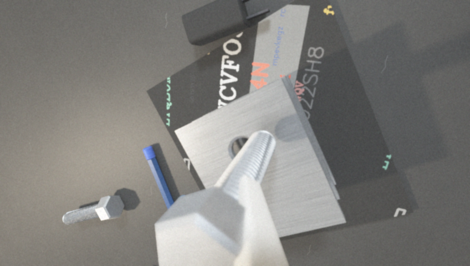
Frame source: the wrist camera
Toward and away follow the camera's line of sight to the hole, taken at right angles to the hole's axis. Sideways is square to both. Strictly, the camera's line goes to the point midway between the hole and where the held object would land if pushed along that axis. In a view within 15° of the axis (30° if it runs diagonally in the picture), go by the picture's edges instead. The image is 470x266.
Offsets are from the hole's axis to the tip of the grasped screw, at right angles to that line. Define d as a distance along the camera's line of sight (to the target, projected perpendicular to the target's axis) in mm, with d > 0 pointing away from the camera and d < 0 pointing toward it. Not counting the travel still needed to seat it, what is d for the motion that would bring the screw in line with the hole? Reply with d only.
16
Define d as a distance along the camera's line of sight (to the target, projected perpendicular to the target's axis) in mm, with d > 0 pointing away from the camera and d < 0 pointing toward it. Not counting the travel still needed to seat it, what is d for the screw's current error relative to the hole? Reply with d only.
-16
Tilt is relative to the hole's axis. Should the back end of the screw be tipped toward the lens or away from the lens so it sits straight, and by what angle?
Toward the lens, 4°
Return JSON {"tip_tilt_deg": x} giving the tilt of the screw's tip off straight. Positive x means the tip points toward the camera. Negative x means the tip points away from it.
{"tip_tilt_deg": 4}
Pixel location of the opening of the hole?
[243, 151]
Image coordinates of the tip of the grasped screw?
[263, 142]
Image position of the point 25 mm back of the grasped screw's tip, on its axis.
[252, 161]
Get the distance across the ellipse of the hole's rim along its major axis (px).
27
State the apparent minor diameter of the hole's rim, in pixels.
24
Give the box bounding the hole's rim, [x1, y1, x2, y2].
[230, 138, 256, 163]
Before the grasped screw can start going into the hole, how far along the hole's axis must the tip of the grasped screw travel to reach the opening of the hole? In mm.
10 mm
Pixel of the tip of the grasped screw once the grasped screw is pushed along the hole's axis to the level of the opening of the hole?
[265, 137]
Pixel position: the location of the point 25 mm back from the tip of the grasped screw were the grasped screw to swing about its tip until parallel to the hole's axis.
[254, 159]
